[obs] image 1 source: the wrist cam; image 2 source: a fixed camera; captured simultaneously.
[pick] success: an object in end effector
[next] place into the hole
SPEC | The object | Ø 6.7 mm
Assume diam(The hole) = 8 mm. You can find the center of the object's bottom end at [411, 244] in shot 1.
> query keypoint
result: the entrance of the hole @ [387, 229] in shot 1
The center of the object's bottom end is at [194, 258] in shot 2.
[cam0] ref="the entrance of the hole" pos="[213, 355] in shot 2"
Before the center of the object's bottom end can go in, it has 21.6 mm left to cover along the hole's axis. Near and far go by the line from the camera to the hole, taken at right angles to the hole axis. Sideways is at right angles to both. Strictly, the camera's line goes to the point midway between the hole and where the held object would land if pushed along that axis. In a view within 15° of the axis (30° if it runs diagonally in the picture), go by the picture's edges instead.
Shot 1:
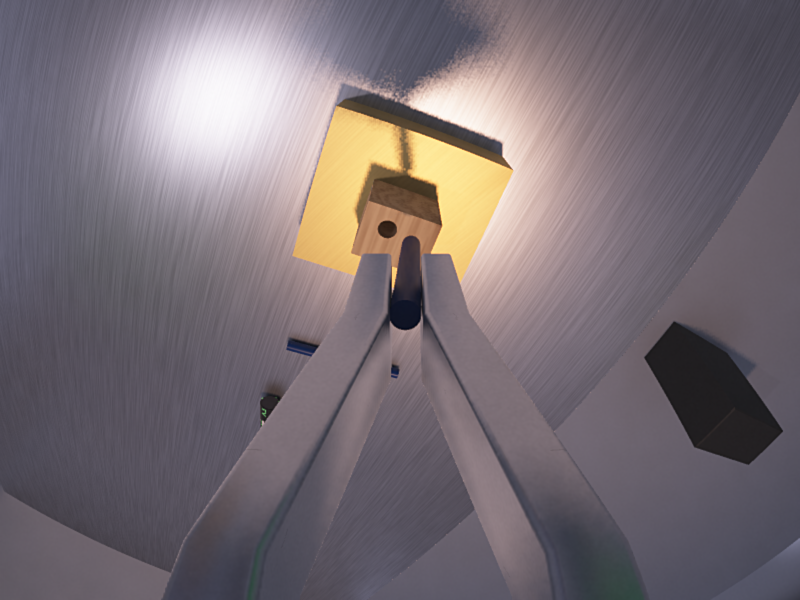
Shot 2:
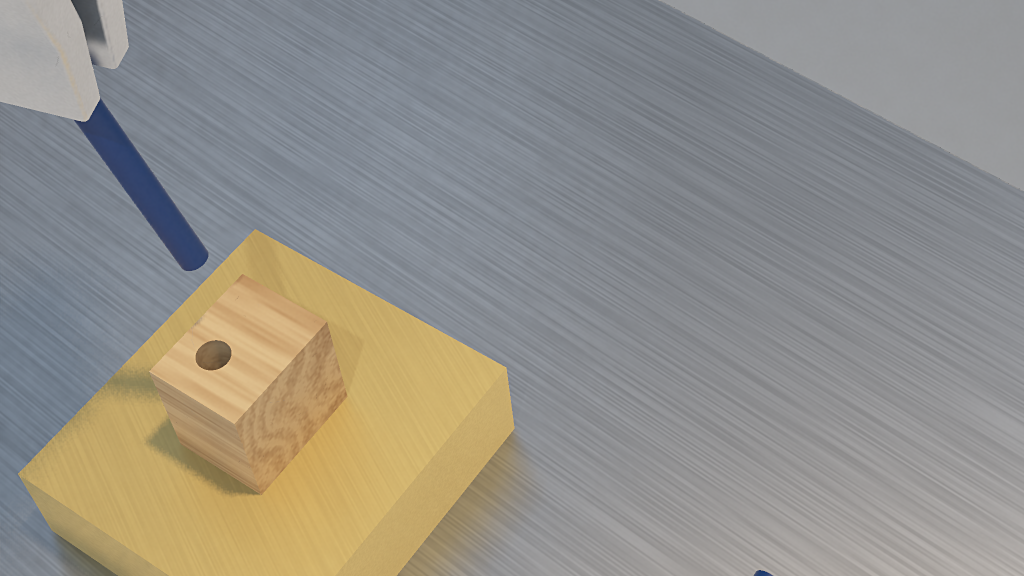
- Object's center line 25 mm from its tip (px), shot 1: [409, 260]
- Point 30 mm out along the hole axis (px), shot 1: [383, 263]
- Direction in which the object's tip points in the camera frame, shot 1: [0.03, -0.32, 0.95]
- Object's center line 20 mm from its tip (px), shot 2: [151, 198]
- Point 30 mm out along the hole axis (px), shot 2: [182, 273]
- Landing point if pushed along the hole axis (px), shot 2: [215, 317]
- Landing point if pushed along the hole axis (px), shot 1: [411, 222]

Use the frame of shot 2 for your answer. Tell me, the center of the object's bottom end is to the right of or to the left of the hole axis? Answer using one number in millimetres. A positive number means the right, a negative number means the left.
3.3

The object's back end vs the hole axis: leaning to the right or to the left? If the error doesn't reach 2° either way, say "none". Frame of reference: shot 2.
Left

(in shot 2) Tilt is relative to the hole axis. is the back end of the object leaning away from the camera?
yes

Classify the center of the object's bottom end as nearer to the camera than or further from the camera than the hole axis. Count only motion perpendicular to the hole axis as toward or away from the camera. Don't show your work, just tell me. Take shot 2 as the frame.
Further

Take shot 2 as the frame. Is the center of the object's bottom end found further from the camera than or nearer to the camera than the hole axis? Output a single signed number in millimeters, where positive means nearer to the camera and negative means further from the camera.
-9.6

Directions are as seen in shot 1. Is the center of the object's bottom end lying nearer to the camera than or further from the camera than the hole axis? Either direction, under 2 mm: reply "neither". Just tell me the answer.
Nearer

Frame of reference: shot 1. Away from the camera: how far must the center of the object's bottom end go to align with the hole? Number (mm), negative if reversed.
3.8
